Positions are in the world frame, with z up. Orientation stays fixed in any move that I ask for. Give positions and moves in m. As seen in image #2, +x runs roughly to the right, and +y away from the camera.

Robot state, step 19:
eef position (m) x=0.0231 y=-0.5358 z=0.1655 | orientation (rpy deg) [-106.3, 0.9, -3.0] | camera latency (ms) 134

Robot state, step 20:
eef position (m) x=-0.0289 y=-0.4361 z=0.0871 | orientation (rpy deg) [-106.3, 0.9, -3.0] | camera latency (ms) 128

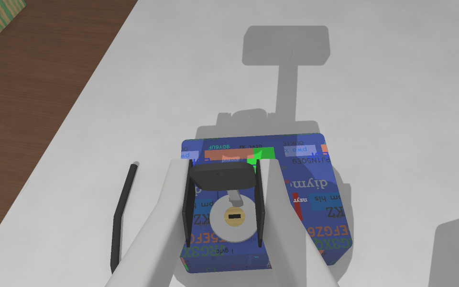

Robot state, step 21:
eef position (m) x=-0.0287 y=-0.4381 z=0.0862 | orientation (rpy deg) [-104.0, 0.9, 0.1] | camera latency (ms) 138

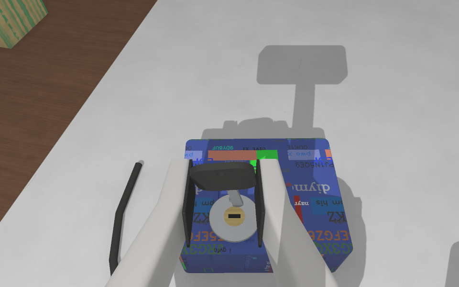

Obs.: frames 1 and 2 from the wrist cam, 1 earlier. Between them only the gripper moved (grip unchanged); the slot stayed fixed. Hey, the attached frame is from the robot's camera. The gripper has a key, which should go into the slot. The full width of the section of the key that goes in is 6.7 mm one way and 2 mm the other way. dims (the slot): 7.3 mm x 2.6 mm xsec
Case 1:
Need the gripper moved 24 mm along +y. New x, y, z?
x=-0.0287 y=-0.4141 z=0.0862
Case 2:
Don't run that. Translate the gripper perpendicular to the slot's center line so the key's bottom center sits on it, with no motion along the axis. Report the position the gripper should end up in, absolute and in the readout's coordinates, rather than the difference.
x=-0.0309 y=-0.4412 z=0.0862
